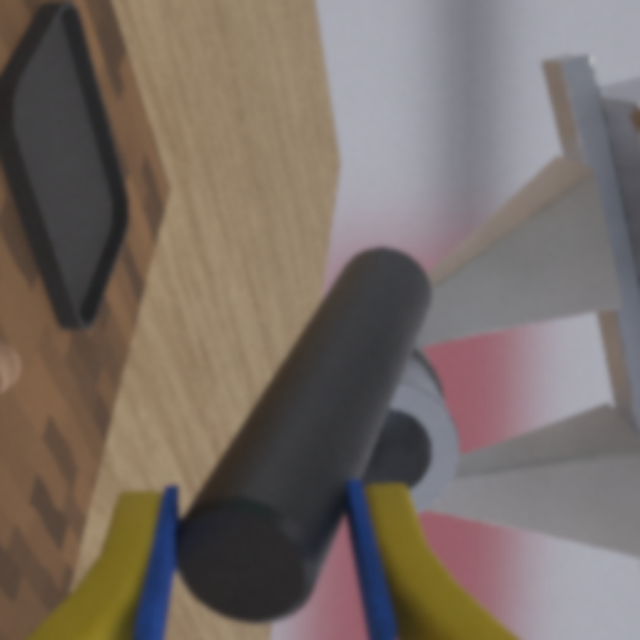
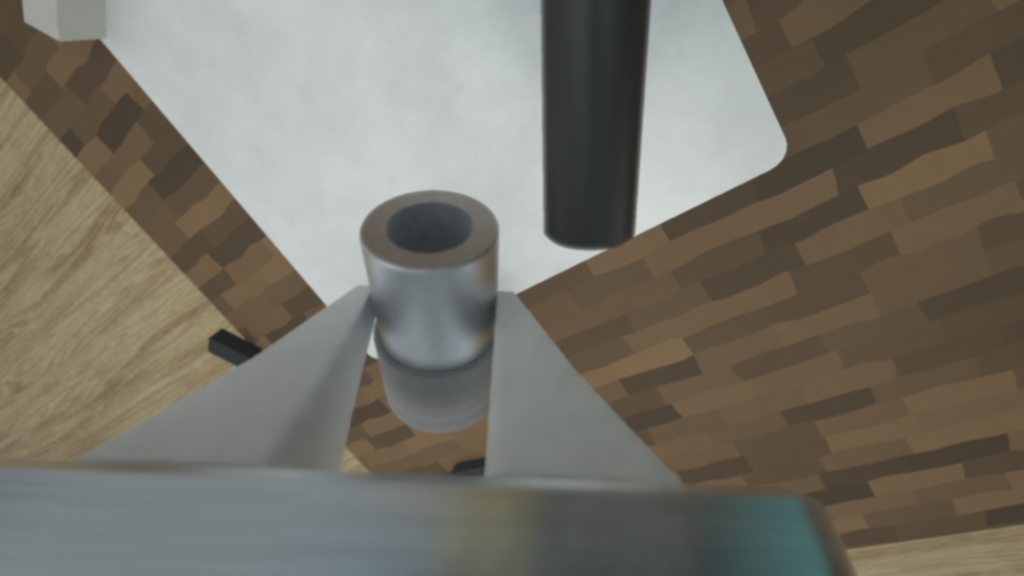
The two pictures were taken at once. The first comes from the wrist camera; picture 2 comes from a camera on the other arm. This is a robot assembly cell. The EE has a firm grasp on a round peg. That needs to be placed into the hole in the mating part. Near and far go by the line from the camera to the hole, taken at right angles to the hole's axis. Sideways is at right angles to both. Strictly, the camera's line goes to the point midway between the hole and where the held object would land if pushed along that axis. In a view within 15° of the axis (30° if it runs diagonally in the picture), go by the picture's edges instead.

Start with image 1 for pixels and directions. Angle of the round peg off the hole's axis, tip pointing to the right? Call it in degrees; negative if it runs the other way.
+18.2

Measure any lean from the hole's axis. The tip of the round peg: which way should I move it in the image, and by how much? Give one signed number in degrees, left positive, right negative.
18.2°

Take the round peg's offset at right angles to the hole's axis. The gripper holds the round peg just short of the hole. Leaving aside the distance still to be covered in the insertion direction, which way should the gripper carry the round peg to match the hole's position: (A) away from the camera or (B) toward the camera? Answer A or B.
A

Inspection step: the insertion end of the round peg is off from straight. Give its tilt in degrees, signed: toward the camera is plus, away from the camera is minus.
2.5°

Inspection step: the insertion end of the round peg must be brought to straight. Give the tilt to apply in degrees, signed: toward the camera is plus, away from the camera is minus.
-2.5°
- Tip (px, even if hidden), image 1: [385, 290]
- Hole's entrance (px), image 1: [386, 453]
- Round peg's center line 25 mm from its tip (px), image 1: [355, 347]
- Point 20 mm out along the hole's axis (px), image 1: [398, 493]
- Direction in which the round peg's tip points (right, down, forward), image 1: [0.27, -0.42, 0.87]
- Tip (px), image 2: [588, 236]
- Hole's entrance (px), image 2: [430, 226]
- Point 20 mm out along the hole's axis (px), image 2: [421, 127]
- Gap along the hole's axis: 4 mm
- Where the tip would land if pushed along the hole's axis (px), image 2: [585, 254]
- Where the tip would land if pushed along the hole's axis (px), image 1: [382, 285]

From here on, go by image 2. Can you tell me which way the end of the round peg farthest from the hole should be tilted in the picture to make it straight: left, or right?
Right

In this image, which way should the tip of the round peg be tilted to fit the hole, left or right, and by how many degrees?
Left, 4.6 degrees

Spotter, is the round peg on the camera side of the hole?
Yes

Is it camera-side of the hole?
Yes.
